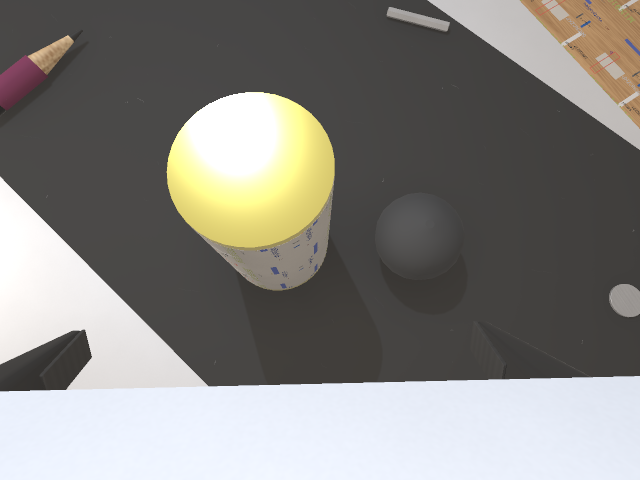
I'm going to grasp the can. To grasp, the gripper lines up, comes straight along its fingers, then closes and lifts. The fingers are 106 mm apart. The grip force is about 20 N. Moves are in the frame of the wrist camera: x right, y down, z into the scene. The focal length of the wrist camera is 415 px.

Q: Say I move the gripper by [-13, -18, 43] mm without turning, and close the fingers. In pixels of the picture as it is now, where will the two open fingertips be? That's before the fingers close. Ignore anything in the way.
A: [119, 267] and [397, 261]

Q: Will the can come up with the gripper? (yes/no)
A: no
